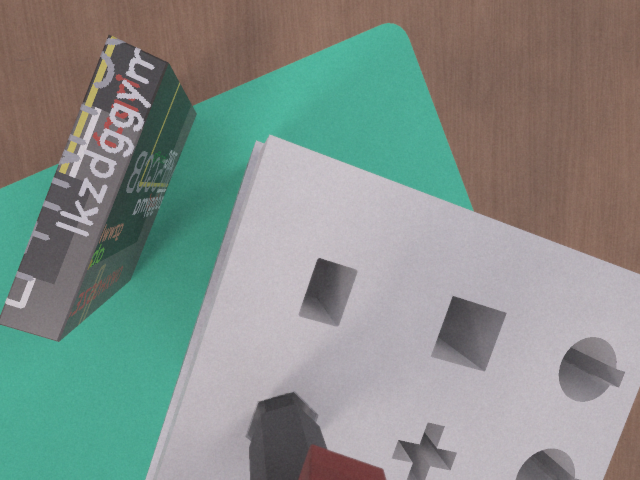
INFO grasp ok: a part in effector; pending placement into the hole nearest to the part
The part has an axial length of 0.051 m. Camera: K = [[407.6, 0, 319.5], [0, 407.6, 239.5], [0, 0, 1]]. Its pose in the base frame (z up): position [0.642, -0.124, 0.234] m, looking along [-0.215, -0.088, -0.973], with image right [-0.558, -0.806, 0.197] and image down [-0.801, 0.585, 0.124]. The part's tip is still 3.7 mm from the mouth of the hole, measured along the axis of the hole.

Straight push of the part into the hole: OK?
Yes. It's lined up and straight, so slide it straight in.
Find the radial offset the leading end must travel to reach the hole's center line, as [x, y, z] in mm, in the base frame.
[0.0, 0.0, 0.0]
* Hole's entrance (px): (282, 425)
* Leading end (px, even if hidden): (284, 435)
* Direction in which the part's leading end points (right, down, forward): [-0.20, -0.12, 0.97]
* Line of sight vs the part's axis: 33.3 deg
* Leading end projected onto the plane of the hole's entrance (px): (282, 425)
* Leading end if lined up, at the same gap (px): (284, 435)
